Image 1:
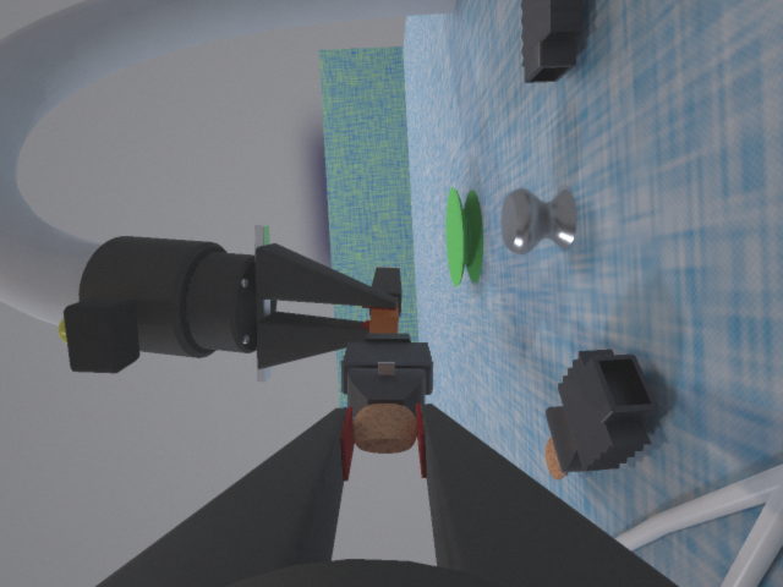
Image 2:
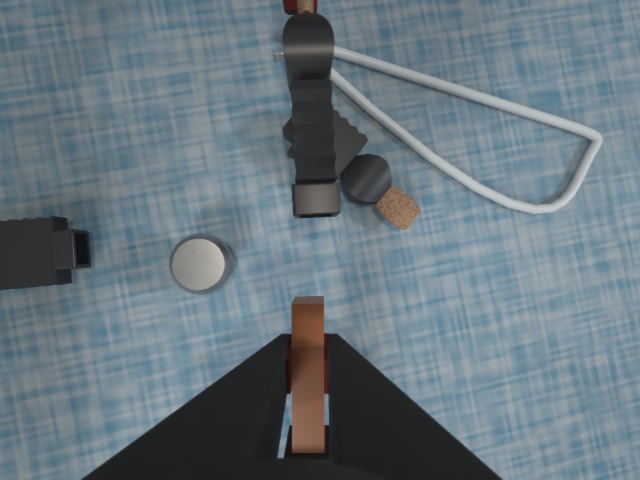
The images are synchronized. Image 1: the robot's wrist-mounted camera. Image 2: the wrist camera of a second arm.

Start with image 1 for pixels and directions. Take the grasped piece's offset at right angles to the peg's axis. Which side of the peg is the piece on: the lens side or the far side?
the far side
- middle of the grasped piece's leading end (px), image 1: [388, 349]
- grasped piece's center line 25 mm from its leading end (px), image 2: [312, 145]
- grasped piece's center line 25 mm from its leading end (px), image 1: [387, 366]
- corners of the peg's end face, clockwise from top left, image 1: [370, 315], [398, 317], [397, 335], [369, 334]
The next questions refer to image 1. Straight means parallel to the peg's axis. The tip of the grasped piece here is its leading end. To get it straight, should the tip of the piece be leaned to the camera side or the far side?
Lean it 3° to the camera side.
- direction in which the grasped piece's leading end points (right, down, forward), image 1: [0.00, -0.17, 0.99]
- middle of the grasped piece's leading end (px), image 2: [316, 216]
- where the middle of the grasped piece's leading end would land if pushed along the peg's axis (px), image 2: [316, 298]
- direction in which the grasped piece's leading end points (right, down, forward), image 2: [0.05, 1.00, 0.01]
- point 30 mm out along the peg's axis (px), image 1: [382, 343]
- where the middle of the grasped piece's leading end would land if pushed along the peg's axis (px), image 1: [388, 331]
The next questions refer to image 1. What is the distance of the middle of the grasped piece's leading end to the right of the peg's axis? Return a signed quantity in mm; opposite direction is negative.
+3
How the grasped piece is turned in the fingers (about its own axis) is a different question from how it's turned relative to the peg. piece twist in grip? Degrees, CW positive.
+3°
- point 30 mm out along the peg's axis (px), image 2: [308, 213]
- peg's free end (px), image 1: [383, 325]
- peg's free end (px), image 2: [308, 299]
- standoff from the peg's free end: 29 mm
